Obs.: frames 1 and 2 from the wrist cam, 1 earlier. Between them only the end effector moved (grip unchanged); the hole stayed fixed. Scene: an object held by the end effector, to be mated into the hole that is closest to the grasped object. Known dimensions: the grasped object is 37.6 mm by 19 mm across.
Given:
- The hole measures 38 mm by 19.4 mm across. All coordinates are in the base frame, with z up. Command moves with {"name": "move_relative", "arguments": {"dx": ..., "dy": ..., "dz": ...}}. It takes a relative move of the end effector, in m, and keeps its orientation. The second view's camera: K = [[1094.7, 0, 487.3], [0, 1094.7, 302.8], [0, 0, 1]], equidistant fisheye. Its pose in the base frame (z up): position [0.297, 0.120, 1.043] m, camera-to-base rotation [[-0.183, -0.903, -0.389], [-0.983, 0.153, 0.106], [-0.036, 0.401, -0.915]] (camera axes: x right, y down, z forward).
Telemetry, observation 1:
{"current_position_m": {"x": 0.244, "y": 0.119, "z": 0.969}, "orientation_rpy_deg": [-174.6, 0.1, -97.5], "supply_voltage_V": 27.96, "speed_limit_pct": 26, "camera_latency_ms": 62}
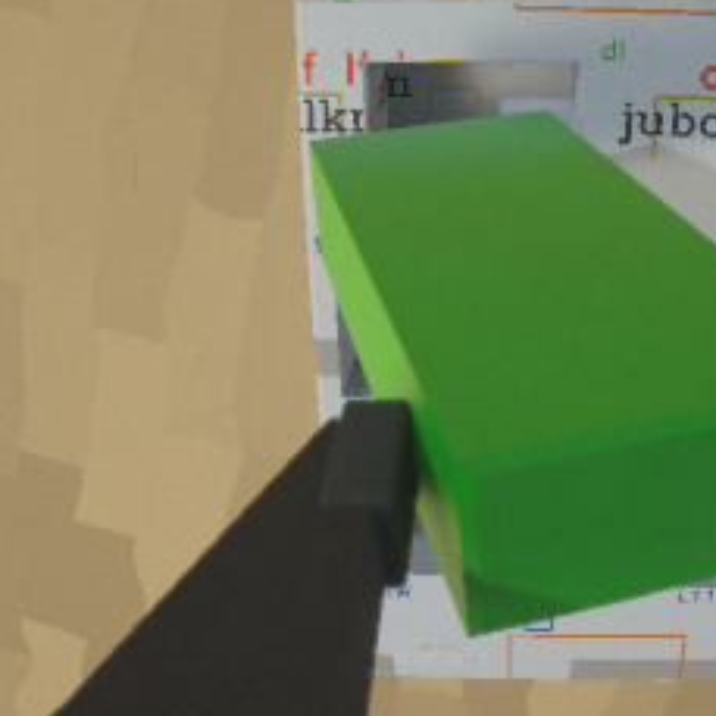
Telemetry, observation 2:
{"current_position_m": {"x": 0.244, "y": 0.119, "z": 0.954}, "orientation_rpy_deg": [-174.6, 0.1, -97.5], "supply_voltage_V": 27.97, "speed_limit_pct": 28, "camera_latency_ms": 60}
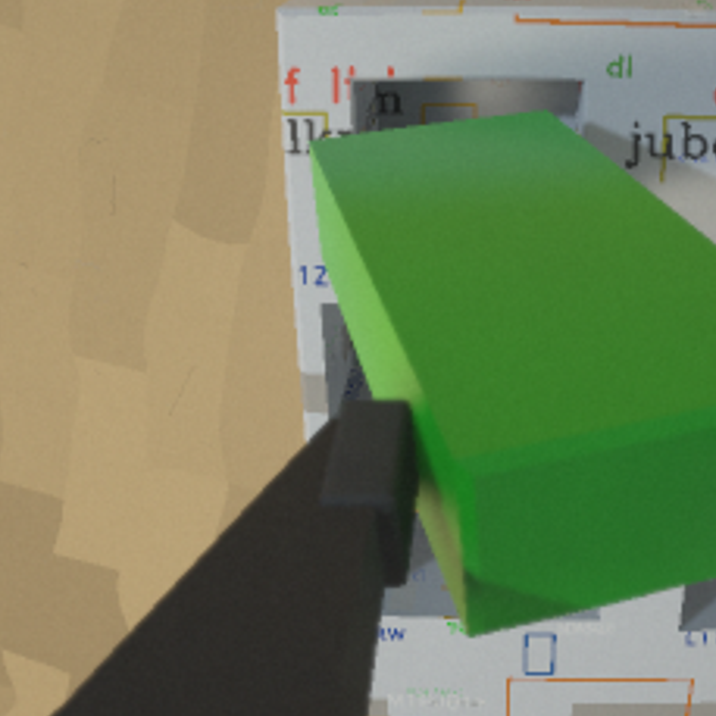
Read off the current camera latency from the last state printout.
60 ms
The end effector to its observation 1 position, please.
{"name": "move_relative", "arguments": {"dx": 0.000, "dy": 0.000, "dz": 0.015}}
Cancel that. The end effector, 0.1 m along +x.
{"name": "move_relative", "arguments": {"dx": 0.100, "dy": 0.000, "dz": 0.000}}
